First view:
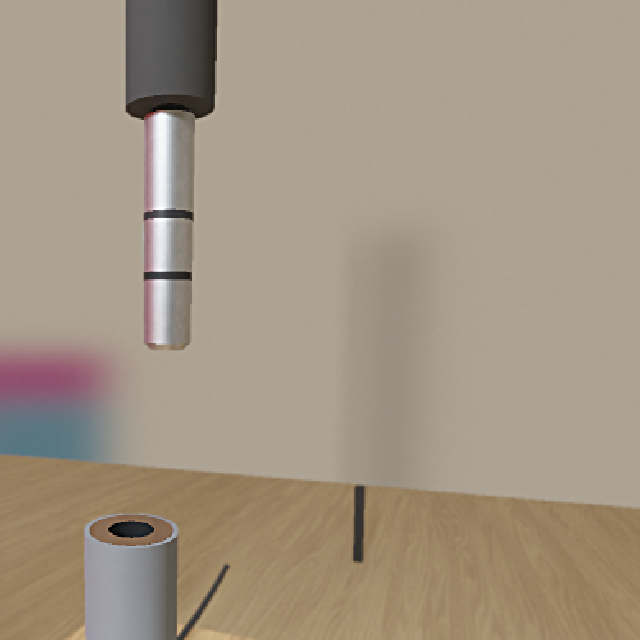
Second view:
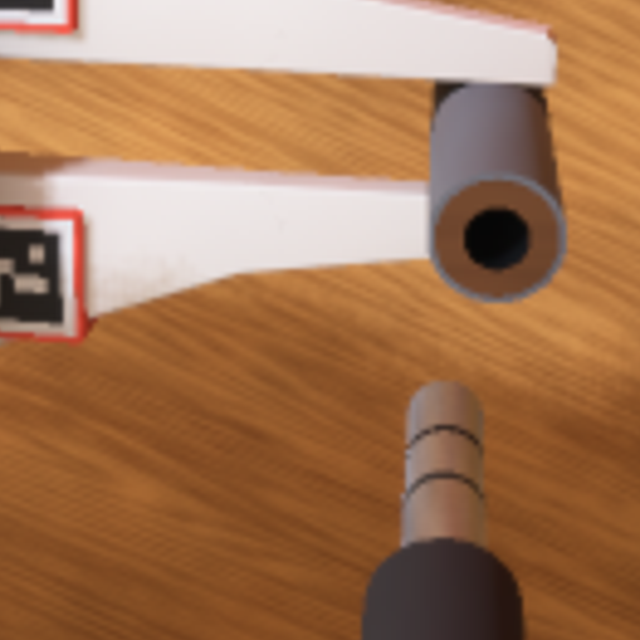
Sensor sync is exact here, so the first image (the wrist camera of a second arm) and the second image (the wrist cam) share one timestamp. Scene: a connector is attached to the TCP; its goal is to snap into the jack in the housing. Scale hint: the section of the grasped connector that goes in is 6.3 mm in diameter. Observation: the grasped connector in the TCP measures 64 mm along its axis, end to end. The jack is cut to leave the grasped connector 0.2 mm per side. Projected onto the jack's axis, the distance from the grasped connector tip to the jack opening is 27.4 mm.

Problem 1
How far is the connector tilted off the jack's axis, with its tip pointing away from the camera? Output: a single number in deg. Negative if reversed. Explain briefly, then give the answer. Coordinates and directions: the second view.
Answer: If it were straight, the connector would be seen about 27° from end-on
It's seen about 27° from end-on
Its back end leans 27 - 27 = 0°
=> 0

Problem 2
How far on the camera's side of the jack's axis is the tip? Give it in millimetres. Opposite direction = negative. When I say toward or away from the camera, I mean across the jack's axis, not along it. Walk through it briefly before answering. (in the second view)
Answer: The second view: tip at (445, 408), jack at (497, 238)
The first view: tip at (166, 349), jack at (131, 529)
Let g be the gap along the axis, d the offset away from the second view's camera, and s the offset to the right in the second view
s ≈ -5.2 mm
In the second view it looks 14.3 mm out along the axis: 0.38 g + 0.93 d + 0.03 s = 14.3
In the first view it looks 23.7 mm out along the axis: 0.93 g + 0.02 d + 0.36 s = 23.7
Solving: g = 27.4 mm, d = 4.3 mm
=> -4.3

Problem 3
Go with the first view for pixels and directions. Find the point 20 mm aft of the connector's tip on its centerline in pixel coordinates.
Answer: (168, 192)

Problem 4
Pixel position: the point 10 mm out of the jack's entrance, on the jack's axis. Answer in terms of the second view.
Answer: (499, 278)

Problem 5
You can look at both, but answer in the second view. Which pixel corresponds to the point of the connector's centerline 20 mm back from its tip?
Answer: (444, 532)

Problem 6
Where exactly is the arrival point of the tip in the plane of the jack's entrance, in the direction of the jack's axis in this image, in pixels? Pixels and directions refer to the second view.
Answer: (446, 281)

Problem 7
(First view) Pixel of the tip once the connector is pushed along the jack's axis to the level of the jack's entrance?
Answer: (164, 542)

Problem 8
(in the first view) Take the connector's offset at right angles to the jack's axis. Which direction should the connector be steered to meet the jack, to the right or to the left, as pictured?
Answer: It should be steered to the left.

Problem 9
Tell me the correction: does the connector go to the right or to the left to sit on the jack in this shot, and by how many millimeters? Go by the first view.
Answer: To the left, 4.9 millimeters
